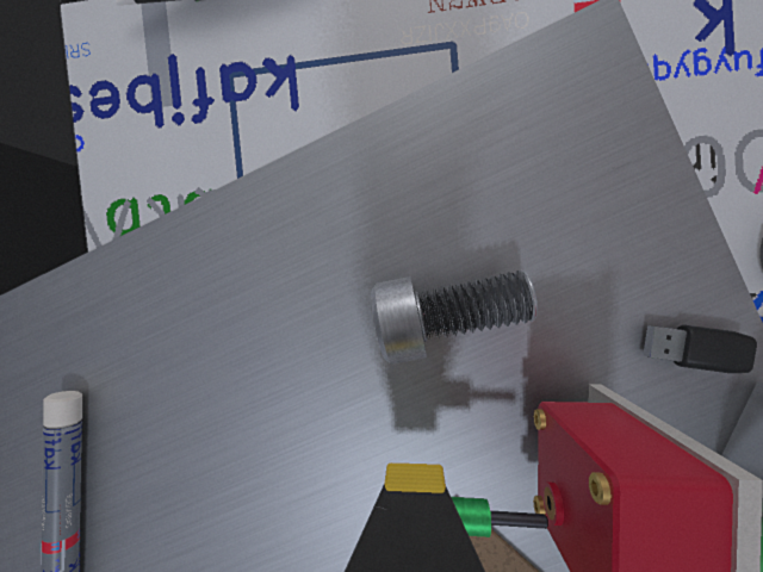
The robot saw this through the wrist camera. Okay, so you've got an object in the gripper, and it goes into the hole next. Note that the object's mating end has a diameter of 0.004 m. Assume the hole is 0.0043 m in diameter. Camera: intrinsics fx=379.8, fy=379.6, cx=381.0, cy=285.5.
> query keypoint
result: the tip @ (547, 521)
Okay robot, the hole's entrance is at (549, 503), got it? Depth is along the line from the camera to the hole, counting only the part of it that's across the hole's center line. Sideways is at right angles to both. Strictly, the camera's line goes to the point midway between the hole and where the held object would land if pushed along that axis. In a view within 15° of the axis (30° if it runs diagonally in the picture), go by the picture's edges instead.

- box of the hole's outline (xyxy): [546, 495, 551, 510]
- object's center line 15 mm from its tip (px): (497, 518)
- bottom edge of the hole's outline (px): (550, 510)
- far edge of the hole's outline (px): (547, 503)
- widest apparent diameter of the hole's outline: 15 px
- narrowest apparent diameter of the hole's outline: 4 px
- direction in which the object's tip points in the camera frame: [1.00, 0.02, -0.08]
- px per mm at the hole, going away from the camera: 1.0
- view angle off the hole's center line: 73 degrees
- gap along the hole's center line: 2.8 mm
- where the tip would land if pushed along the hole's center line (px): (556, 521)
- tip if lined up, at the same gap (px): (540, 502)
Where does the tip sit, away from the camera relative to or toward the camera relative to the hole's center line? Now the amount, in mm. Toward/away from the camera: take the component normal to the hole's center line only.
toward, 3.9 mm
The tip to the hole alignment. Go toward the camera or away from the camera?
away
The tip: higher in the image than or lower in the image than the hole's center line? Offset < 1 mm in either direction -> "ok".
lower
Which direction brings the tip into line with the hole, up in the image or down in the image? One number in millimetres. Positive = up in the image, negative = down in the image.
5.0
